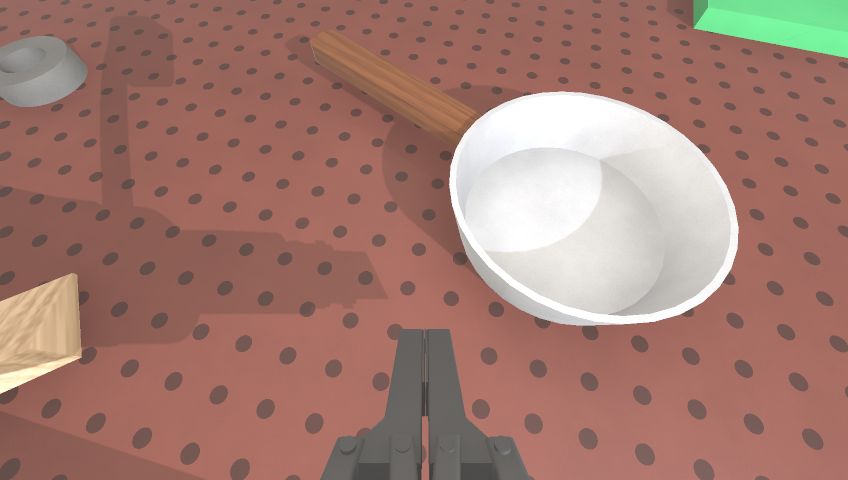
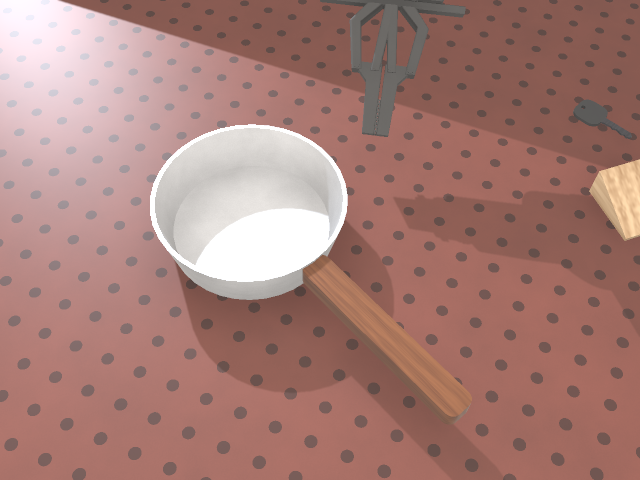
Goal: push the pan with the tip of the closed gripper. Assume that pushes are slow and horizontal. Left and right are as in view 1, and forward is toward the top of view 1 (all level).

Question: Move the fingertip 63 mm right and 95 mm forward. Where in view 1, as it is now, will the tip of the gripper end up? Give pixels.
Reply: (536, 171)

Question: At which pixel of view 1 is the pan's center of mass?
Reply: (551, 201)

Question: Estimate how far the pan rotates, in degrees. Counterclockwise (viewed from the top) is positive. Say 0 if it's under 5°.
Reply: -9
